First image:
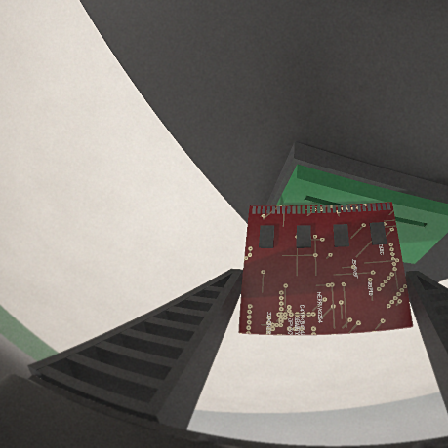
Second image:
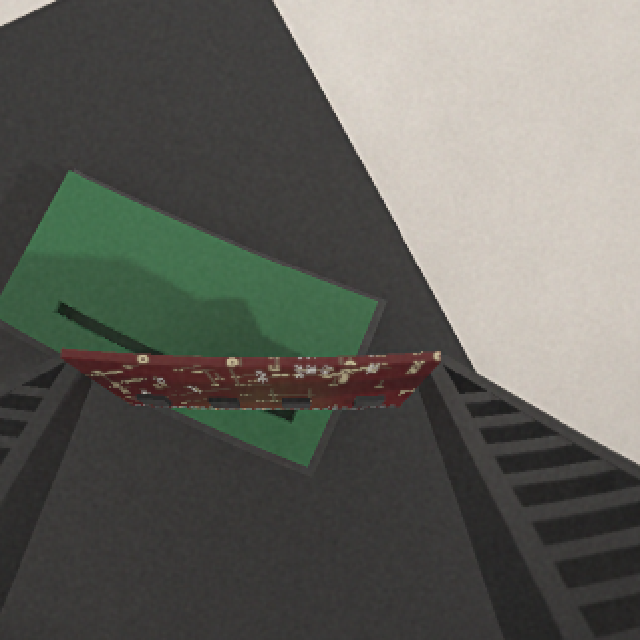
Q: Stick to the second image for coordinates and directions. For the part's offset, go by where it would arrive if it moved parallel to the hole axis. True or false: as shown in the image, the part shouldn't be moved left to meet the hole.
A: False

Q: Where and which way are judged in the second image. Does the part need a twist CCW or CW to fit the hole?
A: It needs a 23° twist CW.

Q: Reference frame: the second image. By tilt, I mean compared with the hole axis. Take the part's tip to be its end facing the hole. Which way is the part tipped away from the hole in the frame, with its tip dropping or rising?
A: dropping

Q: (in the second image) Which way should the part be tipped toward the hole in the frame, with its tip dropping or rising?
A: rising

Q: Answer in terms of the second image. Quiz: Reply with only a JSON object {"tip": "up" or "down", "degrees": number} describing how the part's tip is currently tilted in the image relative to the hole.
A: {"tip": "down", "degrees": 7}

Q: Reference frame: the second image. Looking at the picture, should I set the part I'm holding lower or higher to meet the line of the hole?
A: higher

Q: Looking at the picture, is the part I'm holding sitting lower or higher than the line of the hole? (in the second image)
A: lower

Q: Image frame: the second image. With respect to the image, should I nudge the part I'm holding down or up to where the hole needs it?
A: up
